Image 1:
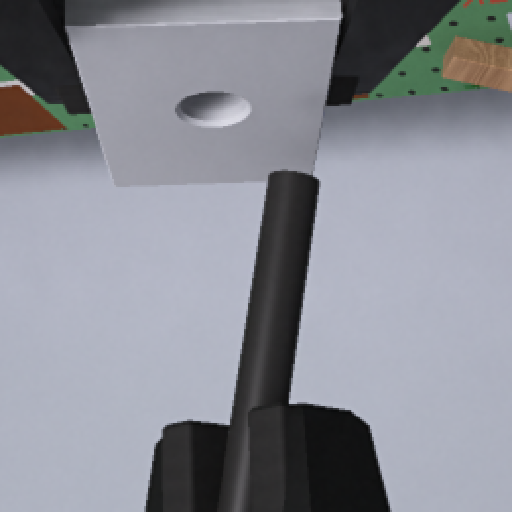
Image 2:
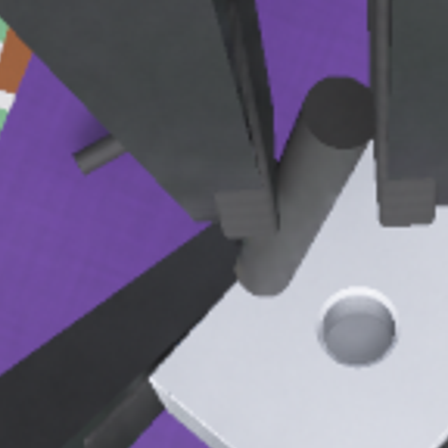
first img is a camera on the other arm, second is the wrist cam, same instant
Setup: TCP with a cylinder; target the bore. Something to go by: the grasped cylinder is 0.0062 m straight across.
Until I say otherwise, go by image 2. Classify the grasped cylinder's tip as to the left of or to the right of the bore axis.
Left

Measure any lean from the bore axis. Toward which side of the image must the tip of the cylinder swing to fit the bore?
Right

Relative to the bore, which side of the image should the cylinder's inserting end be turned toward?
Right

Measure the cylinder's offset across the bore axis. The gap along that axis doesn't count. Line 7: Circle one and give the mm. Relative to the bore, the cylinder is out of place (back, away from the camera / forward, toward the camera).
Back, away from the camera, 4.3 mm

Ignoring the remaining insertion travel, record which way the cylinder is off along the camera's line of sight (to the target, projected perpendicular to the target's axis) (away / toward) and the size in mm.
Away, 4.3 mm

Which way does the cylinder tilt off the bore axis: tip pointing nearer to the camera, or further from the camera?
Further

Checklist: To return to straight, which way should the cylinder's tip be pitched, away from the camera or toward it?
The tip should be pitched 4.1° toward the camera.

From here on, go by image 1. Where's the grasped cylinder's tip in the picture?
(294, 179)

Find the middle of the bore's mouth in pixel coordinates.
(213, 110)

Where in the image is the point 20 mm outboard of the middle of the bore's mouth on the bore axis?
(218, 260)

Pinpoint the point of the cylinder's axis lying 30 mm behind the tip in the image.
(256, 437)

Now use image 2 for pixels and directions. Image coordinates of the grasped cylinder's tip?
(264, 269)

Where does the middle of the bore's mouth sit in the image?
(358, 327)

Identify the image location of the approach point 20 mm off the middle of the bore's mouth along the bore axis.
(354, 269)

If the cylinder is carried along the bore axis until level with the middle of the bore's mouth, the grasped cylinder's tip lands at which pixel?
(272, 303)

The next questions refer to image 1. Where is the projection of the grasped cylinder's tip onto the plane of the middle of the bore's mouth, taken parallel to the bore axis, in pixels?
(288, 91)
